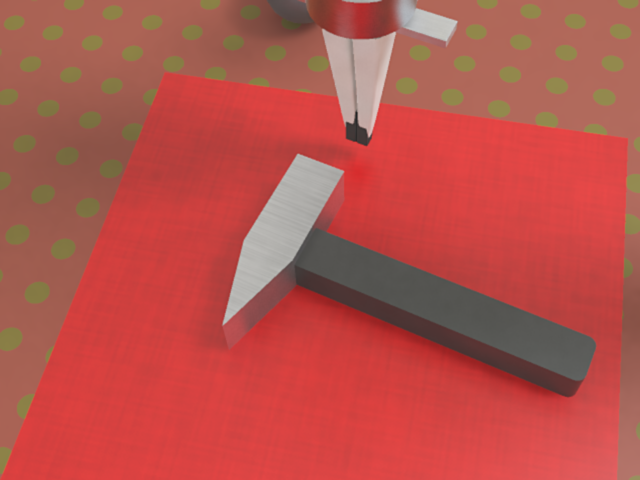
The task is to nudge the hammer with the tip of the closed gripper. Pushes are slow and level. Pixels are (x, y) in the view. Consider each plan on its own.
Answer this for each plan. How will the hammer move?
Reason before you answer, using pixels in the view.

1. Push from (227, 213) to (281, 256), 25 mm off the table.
Center of mass: (298, 243)
Looking along the push, its line passes 16 mm right of the center of mass.
Pushing on the right turns it counterclockwise.
Answer: It slides, and turns counterclockwise by about 20° (seen from above).

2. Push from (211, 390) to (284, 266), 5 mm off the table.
Center of mass: (298, 243)
Looking along the push, its line passes 4 mm left of the center of mass.
The fingertip meets that side 70° from head-on, so it slides along it, and the force ends up left of the center of mass.
That turns it clockwise.
Answer: It slides, and turns clockwise by about 10° (seen from above).

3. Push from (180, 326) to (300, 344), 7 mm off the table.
Center of mass: (298, 243)
Looking along the push, its line passes 59 mm right of the center of mass.
Pushing on the right turns it counterclockwise.
Answer: It slides, and turns counterclockwise by about 35° (seen from above).
